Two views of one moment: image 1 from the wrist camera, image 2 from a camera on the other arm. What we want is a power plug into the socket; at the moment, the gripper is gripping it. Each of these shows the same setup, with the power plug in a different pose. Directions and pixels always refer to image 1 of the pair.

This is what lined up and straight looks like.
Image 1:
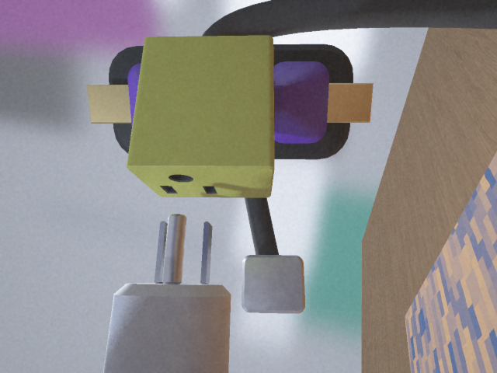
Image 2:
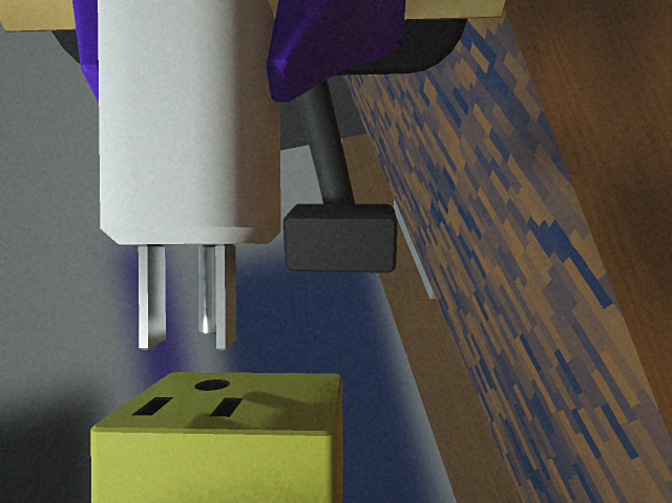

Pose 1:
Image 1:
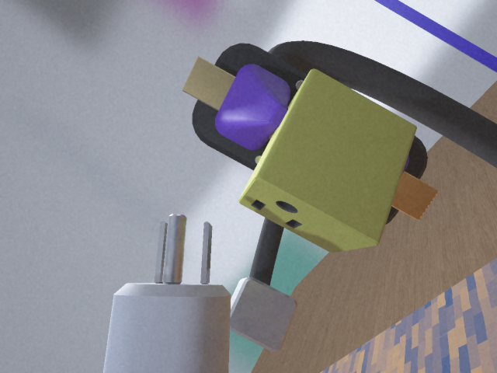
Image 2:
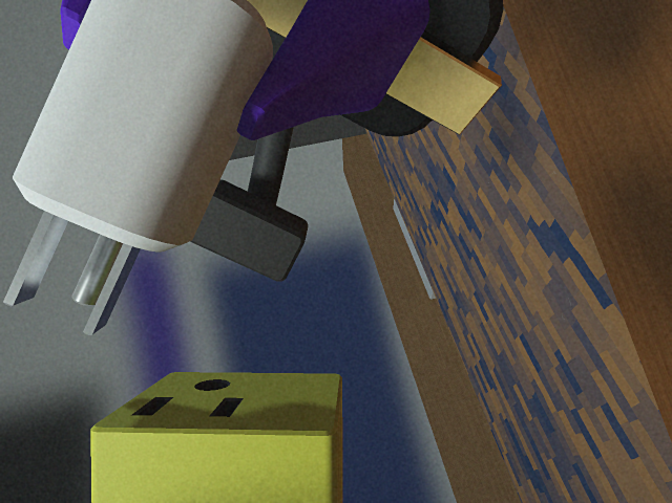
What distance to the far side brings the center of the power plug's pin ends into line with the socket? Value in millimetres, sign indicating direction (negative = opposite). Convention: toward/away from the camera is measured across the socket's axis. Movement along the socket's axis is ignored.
0.5

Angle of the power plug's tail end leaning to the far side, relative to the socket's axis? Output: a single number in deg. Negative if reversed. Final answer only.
1

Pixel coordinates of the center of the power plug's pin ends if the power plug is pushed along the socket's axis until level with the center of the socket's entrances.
(209, 173)
